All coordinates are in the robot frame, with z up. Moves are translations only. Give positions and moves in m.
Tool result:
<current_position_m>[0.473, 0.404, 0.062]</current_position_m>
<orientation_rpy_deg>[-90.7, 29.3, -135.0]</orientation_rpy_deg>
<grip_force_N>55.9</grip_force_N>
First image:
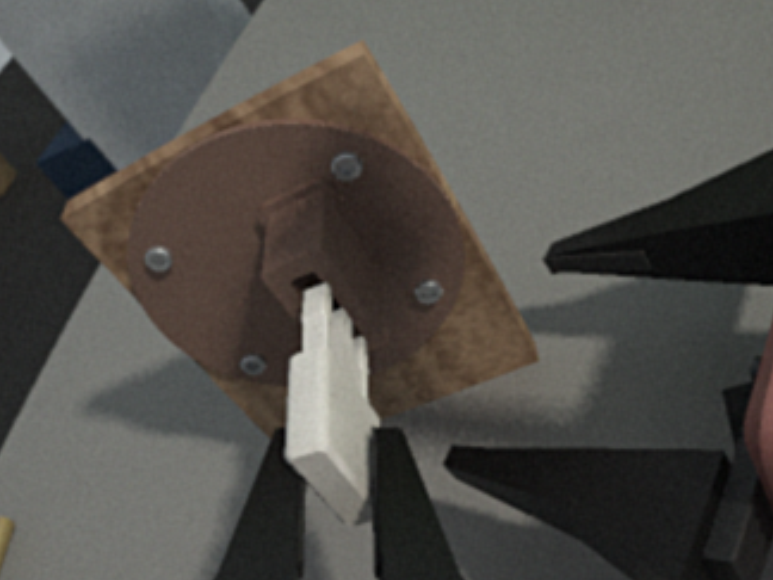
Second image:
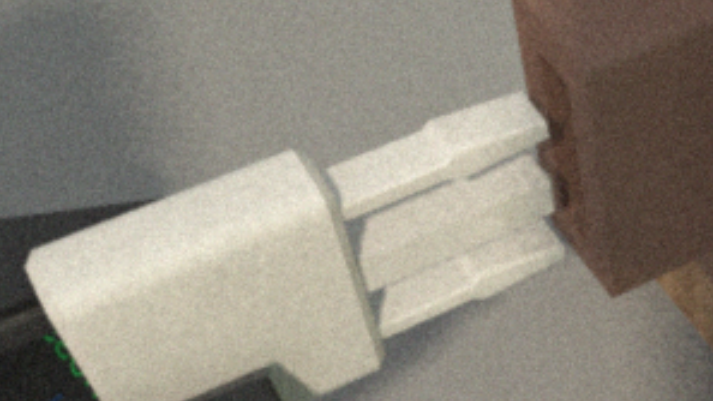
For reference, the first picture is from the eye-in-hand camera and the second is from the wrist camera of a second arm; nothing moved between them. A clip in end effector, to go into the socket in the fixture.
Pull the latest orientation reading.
[-90.7, 29.3, -135.0]
